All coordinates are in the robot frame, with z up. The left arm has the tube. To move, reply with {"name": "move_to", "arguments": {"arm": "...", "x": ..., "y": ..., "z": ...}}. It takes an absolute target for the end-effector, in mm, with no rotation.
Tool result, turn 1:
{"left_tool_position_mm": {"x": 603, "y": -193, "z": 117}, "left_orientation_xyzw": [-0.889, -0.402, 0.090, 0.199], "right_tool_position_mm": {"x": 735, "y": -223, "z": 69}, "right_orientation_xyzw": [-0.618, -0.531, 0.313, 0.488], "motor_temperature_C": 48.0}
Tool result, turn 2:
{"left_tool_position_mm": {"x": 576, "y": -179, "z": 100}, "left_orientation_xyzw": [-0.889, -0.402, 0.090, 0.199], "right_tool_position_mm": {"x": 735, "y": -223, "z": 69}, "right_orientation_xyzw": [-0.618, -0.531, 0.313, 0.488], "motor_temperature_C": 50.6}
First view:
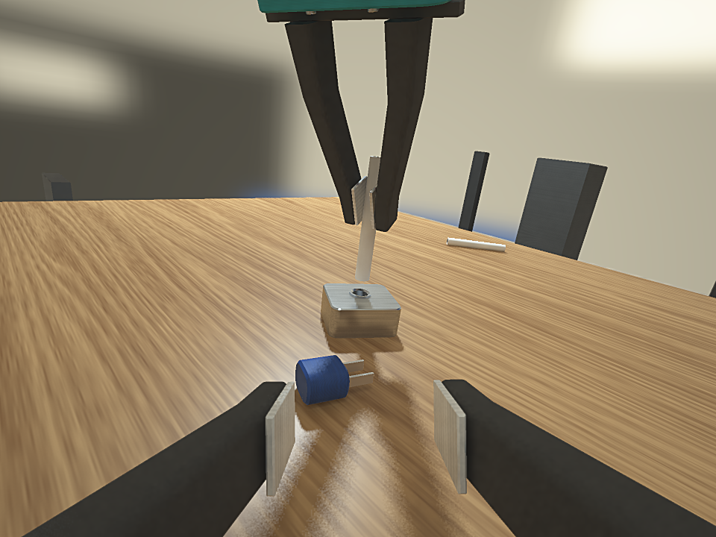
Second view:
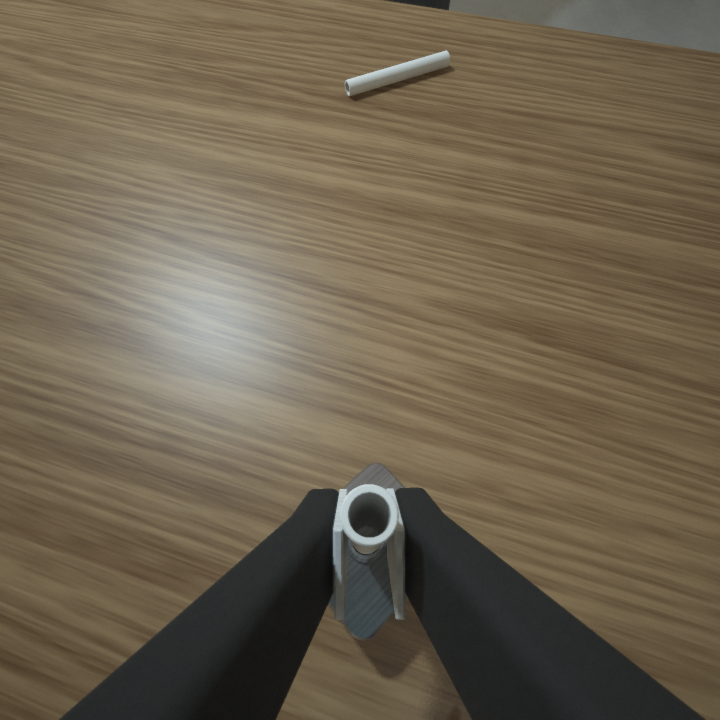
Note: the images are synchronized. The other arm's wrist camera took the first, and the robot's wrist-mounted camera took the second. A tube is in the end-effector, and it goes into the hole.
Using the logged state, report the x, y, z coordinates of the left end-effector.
{"x": 576, "y": -179, "z": 100}
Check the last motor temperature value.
50.6 C
